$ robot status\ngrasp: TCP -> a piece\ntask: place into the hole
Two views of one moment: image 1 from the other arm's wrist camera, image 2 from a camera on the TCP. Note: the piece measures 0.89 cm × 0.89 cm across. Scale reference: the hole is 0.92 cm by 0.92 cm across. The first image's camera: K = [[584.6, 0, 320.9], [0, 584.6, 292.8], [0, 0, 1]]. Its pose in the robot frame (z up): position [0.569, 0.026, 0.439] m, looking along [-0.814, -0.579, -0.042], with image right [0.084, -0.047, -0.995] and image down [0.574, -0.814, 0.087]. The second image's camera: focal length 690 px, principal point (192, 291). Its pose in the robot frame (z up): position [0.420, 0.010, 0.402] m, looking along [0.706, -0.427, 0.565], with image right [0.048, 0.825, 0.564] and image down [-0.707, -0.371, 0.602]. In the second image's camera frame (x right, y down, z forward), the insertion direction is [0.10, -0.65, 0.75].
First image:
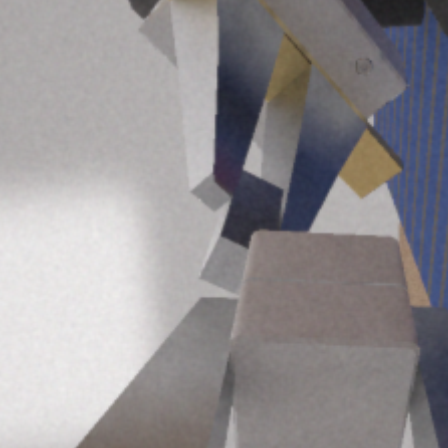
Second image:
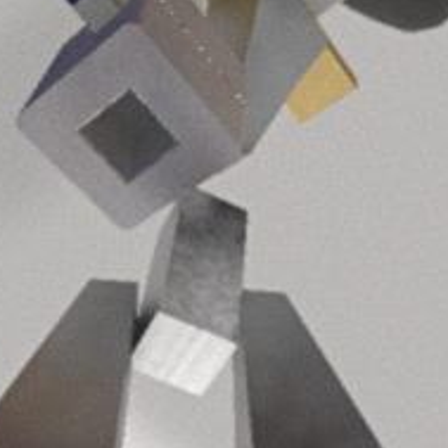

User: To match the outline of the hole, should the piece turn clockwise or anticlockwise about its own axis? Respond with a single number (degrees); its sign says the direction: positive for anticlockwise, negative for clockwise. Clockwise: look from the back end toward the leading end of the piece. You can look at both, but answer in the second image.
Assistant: -26

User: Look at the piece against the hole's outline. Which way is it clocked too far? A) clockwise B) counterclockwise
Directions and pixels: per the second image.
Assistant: B

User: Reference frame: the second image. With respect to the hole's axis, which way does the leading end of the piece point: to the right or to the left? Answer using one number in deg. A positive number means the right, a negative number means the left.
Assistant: 0

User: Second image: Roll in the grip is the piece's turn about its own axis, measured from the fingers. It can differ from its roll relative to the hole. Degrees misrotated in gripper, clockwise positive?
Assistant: +20°

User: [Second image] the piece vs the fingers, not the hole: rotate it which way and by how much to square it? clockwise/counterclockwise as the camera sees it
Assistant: counterclockwise, 20°

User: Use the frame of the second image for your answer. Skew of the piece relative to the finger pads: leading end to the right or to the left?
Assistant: Right

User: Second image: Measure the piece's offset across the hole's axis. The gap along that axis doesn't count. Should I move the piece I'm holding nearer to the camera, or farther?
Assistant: I should move it nearer.
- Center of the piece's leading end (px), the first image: (234, 269)
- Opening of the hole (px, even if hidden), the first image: (322, 293)
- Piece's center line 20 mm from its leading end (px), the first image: (250, 209)
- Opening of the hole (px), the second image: (128, 137)
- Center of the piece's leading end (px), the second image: (202, 222)
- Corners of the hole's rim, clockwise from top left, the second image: (77, 131), (130, 90), (178, 144), (126, 181)
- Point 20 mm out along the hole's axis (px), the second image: (96, 229)
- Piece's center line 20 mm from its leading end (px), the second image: (185, 324)
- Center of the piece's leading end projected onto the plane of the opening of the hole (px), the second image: (204, 206)
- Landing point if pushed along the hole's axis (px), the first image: (231, 282)

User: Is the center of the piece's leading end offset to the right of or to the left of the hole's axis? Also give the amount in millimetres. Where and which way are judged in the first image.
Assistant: Left, 13.9 mm

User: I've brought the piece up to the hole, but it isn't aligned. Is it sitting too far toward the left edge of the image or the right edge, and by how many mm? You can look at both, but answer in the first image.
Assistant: The left edge, 13.9 mm
